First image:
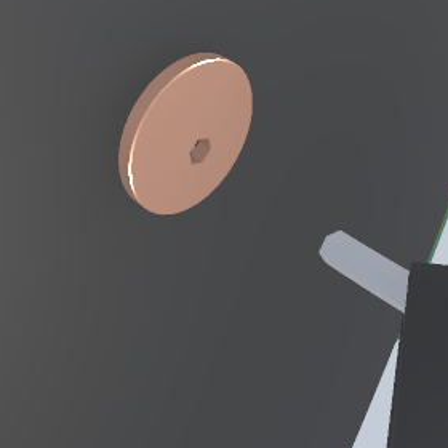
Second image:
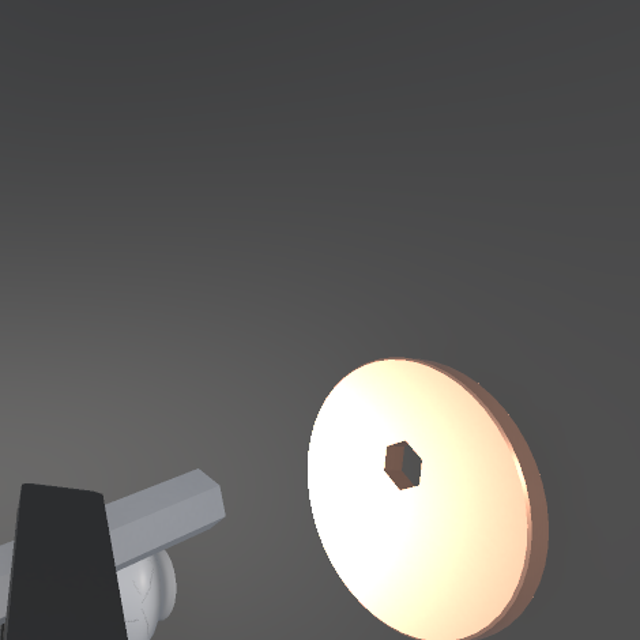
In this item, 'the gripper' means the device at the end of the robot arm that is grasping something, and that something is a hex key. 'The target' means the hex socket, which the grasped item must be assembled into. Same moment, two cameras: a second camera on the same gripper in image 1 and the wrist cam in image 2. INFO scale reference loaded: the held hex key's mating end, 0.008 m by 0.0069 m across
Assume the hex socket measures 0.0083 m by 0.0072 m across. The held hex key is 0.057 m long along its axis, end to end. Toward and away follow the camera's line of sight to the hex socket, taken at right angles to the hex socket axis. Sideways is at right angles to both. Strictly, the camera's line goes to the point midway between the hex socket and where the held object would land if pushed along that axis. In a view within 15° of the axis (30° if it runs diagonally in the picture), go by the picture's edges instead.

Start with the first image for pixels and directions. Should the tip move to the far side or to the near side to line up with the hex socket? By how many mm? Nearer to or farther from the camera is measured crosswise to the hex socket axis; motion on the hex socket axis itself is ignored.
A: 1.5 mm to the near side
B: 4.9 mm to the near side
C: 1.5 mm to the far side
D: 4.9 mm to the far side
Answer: D

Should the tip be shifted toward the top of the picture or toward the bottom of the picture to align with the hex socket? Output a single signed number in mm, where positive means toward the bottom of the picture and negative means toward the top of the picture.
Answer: -2.6

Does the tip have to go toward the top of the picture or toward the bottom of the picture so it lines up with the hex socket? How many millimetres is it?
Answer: Up, 2.6 mm

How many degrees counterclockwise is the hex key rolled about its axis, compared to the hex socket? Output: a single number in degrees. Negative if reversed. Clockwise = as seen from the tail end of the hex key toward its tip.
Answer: 13.8

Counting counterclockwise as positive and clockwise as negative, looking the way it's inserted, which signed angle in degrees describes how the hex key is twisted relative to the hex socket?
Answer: 13.8°

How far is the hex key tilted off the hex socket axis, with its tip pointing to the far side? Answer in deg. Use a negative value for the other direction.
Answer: 15.5

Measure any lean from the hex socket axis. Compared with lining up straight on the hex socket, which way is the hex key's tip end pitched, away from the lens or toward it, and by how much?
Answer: Away from the lens, 15.5°

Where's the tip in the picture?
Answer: (330,245)

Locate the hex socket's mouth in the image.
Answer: (200,151)

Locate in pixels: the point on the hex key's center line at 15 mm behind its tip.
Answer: (383,278)

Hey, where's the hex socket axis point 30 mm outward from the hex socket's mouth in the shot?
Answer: (290,208)

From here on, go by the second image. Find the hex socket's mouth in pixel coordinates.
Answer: (402,465)

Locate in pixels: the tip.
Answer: (206,497)

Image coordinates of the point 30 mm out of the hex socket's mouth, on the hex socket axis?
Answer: (266,465)

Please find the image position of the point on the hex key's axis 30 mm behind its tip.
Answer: (29,572)

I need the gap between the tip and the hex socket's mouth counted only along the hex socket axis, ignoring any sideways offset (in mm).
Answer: 44.6 mm

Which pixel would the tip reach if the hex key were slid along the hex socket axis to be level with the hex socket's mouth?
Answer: (425,492)

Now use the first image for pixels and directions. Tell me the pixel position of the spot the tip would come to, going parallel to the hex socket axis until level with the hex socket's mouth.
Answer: (185,153)

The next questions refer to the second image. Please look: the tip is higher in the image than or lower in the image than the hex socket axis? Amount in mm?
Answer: Lower, 4.2 mm

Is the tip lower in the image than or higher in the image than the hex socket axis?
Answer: Lower

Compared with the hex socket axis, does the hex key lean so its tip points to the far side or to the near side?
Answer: Far side

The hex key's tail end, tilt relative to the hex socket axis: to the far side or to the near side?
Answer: Near side
